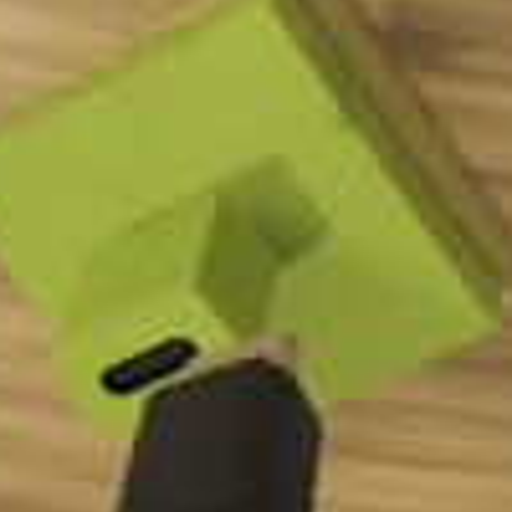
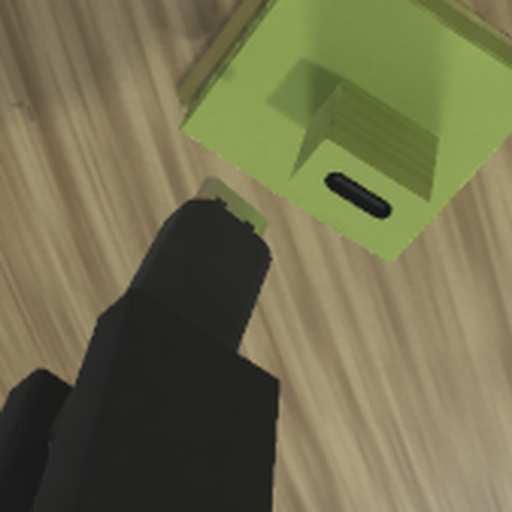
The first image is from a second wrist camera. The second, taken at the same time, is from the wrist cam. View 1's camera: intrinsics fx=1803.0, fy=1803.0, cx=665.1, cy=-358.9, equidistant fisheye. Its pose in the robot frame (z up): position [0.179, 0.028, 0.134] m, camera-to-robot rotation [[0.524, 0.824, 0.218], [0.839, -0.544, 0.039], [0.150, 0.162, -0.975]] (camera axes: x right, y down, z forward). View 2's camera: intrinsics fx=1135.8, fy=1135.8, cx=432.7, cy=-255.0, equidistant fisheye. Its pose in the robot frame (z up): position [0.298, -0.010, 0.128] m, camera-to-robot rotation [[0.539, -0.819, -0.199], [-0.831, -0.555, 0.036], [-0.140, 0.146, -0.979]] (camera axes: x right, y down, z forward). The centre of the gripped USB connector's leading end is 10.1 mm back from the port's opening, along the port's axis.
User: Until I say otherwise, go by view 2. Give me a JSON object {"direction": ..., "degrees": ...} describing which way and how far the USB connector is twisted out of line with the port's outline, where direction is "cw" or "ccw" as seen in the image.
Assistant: {"direction": "cw", "degrees": 8}

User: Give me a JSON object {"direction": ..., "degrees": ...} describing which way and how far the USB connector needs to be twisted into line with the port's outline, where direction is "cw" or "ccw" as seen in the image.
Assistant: {"direction": "ccw", "degrees": 8}

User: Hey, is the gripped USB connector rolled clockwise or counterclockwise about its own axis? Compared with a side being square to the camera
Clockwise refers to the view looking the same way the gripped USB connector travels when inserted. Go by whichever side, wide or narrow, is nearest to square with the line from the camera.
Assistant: clockwise

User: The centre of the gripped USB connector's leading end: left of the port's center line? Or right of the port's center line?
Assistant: left

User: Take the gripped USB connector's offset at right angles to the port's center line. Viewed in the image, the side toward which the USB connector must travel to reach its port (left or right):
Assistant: Right

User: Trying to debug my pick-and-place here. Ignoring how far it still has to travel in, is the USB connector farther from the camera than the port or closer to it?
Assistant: Closer

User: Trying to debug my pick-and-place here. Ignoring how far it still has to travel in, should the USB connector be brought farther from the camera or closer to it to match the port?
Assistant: Farther
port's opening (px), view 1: (149, 367)
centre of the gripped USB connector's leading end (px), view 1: (244, 356)
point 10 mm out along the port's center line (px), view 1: (124, 448)
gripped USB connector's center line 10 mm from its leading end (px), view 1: (227, 445)
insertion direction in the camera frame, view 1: [-0.08, -0.20, 0.98]
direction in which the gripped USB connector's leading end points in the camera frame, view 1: [-0.10, -0.19, 0.98]
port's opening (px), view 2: (358, 195)
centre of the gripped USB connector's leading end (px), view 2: (235, 203)
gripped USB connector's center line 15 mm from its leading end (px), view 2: (195, 289)
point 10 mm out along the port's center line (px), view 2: (345, 248)
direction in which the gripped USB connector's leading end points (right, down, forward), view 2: [0.09, -0.18, 0.98]
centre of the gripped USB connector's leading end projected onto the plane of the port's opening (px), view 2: (256, 153)
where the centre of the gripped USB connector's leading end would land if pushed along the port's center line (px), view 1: (262, 276)
